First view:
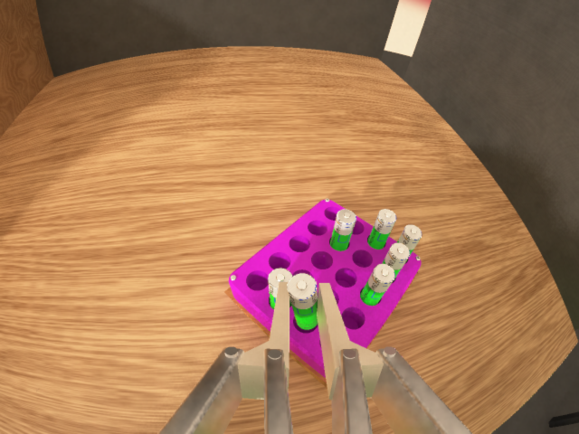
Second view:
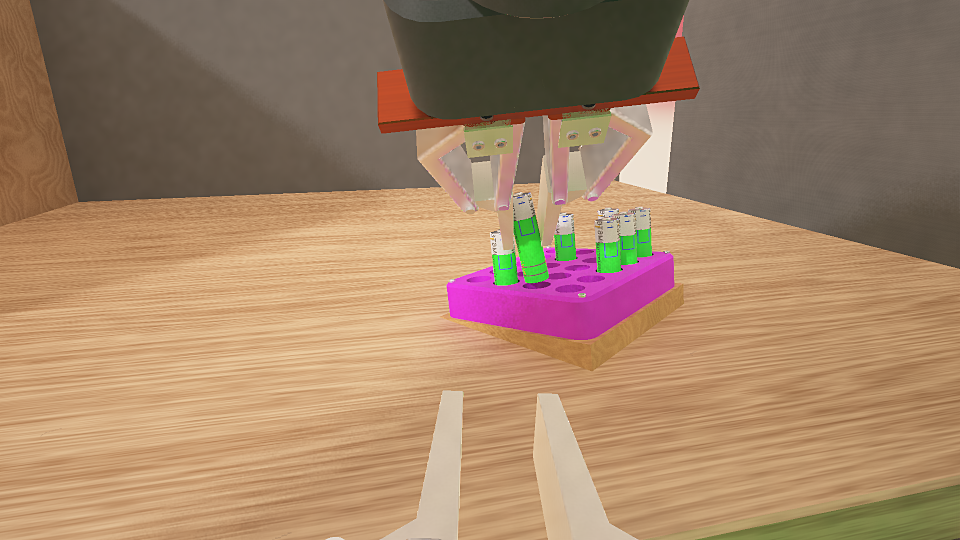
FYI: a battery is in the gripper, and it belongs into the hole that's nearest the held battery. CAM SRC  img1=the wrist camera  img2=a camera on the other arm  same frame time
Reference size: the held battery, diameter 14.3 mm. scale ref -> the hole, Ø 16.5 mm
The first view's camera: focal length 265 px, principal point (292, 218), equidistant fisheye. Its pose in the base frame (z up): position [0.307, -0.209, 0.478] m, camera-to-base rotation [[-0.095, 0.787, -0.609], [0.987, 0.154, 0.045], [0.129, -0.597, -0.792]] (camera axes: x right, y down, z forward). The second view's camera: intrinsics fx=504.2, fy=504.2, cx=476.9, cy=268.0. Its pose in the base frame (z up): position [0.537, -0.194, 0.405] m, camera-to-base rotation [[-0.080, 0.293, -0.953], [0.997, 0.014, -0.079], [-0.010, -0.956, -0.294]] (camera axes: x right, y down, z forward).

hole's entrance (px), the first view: (305, 321)
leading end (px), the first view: (307, 319)
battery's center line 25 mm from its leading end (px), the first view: (304, 305)
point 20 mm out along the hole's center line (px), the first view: (308, 310)
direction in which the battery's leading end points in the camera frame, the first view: [0.10, 0.65, 0.76]
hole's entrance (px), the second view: (536, 285)
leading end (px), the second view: (537, 279)
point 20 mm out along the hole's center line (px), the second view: (533, 251)
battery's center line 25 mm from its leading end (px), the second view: (527, 238)
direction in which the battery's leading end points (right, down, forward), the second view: [0.24, 0.94, 0.23]
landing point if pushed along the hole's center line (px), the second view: (537, 284)
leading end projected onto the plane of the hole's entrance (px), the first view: (306, 321)
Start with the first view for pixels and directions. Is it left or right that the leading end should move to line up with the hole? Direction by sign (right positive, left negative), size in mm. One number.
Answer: -0.6
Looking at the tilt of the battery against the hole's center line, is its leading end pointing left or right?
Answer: right
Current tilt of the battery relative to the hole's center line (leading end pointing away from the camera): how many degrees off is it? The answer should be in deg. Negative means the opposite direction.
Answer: 3
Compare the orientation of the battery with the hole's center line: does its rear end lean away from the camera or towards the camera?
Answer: towards
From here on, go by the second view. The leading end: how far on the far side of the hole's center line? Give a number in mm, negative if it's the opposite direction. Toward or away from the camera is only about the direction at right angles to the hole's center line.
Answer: 0.4
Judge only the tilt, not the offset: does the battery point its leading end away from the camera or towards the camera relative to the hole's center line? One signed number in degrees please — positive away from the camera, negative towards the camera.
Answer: 2
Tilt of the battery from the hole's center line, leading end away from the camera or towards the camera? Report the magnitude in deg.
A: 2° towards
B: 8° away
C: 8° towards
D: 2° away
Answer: D
